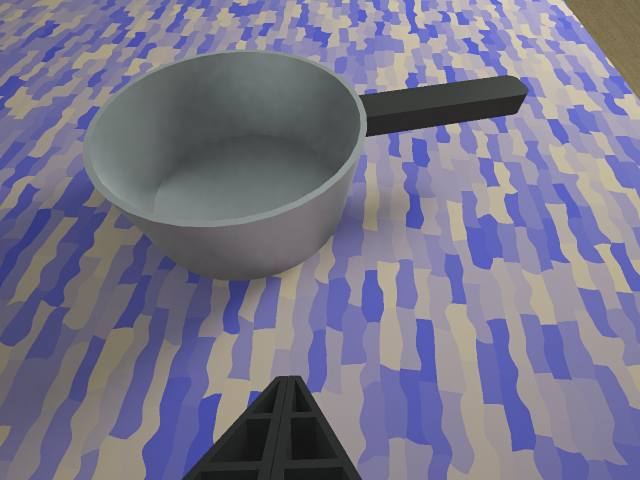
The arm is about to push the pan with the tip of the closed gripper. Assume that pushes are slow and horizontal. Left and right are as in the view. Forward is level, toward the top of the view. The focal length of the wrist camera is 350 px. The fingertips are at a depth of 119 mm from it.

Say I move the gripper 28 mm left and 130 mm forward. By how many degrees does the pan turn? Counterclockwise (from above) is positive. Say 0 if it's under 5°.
0

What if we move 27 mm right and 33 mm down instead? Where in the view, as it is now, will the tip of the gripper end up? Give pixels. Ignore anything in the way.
(360, 412)
